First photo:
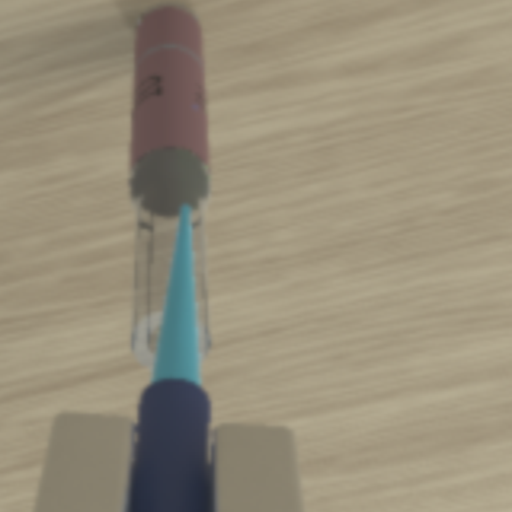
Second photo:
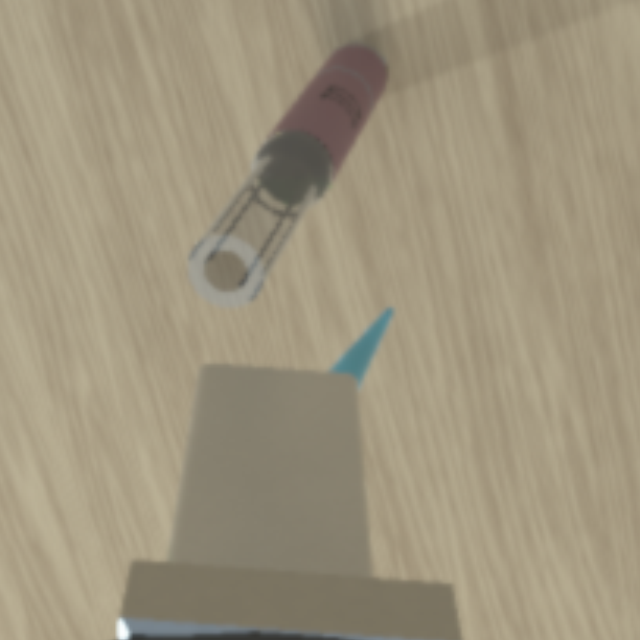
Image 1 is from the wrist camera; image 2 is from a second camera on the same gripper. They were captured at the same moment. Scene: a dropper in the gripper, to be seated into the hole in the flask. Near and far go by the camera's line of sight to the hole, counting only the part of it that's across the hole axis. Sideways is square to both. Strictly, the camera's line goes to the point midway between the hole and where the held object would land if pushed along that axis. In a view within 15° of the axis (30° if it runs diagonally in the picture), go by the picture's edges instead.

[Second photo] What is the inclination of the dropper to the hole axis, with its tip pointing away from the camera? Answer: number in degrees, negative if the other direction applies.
0.1

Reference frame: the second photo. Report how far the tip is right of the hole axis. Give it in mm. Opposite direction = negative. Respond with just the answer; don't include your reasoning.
28.2

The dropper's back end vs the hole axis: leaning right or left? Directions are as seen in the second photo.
left

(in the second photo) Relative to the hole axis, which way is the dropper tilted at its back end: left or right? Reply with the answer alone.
left

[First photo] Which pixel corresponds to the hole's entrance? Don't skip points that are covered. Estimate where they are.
(170, 342)

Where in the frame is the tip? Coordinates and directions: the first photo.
(185, 208)

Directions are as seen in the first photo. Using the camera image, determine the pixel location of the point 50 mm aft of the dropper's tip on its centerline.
(172, 436)

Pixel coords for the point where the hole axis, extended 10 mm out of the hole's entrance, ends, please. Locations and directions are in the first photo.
(171, 378)

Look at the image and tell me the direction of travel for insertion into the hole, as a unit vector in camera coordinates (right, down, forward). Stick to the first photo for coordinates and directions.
[0.00, -0.53, 0.85]

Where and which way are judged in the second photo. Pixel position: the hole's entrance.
(225, 271)

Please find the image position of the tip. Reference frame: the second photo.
(390, 310)

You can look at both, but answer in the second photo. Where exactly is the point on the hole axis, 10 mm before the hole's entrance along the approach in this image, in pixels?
(209, 295)

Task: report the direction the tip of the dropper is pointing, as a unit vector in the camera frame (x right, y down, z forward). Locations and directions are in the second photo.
[0.33, -0.30, 0.89]

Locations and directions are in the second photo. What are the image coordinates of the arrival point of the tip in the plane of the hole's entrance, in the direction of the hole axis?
(393, 301)

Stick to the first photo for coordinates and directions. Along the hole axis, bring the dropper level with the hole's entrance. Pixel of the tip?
(185, 196)
